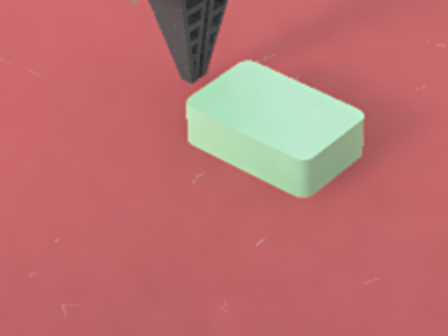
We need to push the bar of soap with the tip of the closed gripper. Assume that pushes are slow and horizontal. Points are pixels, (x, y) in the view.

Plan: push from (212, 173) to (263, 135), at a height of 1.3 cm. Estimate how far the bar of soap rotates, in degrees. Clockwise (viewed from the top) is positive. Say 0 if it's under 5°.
0
